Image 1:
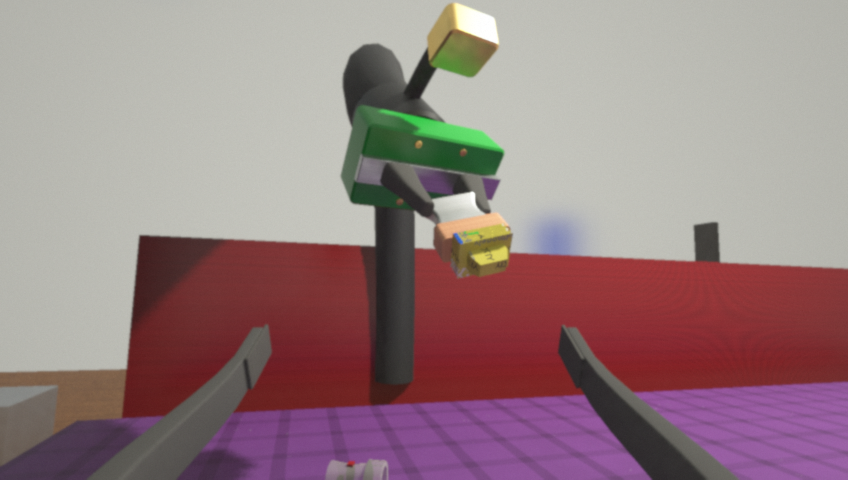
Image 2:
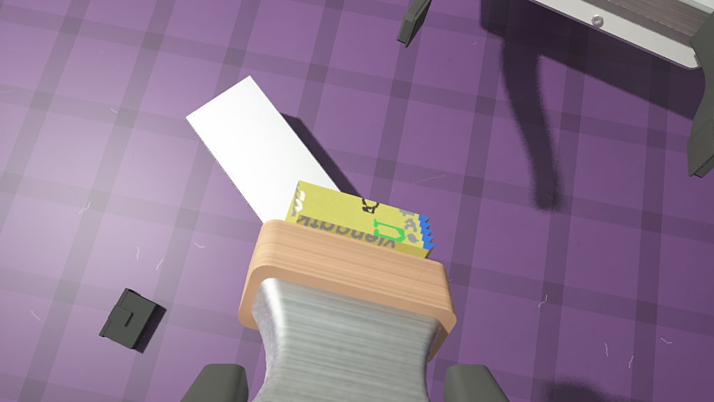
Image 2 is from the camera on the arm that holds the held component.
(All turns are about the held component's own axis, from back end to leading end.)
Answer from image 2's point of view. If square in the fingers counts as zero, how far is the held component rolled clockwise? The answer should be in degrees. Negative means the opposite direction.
19
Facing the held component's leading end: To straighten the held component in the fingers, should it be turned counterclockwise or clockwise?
Clockwise
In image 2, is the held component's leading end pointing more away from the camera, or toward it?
Away
